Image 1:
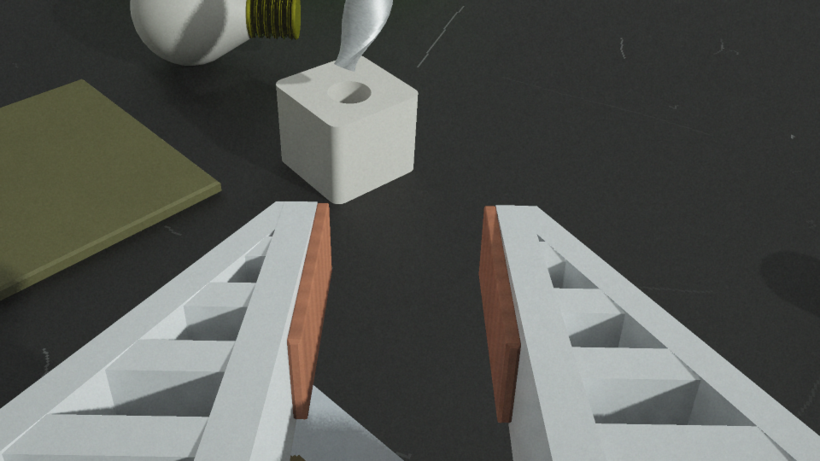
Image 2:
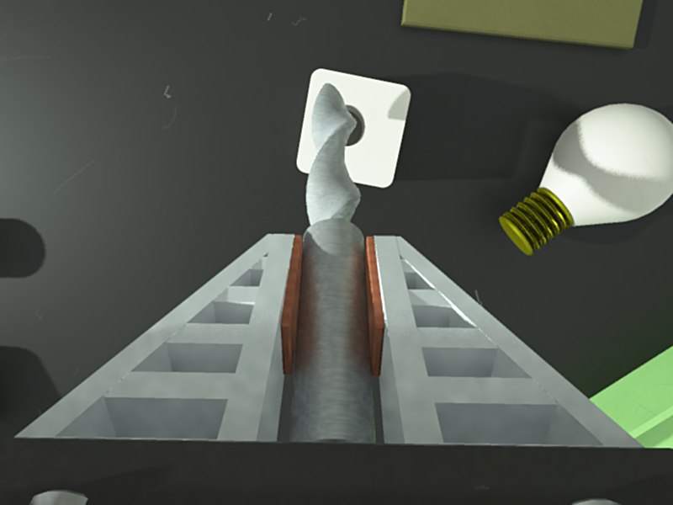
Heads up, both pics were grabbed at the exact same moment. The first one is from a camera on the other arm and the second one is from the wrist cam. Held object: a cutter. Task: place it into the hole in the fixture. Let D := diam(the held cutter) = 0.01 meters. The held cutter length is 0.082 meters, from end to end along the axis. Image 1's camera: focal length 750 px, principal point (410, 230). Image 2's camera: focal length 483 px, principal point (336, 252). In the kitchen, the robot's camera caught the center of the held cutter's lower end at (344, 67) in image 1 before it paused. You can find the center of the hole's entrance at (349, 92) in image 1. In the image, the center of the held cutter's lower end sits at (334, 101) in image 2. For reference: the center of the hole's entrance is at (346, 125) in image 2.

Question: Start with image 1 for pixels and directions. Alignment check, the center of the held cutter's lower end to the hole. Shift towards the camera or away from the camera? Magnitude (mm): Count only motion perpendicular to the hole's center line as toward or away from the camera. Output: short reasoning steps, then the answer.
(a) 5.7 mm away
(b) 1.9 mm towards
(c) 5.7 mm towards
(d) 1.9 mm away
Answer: Leading end at (344, 67), hole at (349, 92)
Gap along the axis ≈ 9.6 mm
Pushed straight in, it lands at (344, 105)
Its miss has a component of 12.9 px towards the camera
Scale that way ≈ 2.25 px/mm
Offset = 12.9 / 2.25 = 5.7 mm
Answer: a
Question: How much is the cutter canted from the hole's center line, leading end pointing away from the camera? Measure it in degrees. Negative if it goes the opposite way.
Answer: -26
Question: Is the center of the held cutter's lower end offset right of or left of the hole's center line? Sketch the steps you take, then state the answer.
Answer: Leading end at (344, 67), hole at (349, 92)
Gap along the axis ≈ 9.6 mm
Pushed straight in, it lands at (344, 105)
Its miss has a component of 4.7 px left
Scale that way ≈ 4.32 px/mm
Offset = 4.7 / 4.32 = 1.1 mm
Answer: left
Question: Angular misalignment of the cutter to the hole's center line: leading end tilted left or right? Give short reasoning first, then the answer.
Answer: Leading end at (344, 67)
10 mm back along its center line: (361, 24)
If it were straight, that would be at (344, 25)
The difference has a component of 17.2 px right
At about 4.66 px/mm, that's 17.2 / 4.66 = 3.7 mm
Its rear end leans asin(3.7 / 10) = 22° that way, so its leading end points left
Answer: left
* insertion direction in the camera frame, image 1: [-0.05, 0.76, 0.65]
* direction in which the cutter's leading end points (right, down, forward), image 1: [-0.38, 0.90, 0.21]
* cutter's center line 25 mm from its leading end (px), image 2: (333, 165)
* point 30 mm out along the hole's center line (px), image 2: (349, 118)
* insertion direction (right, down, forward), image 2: [0.00, -0.21, 0.98]
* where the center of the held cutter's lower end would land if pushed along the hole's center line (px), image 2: (334, 105)
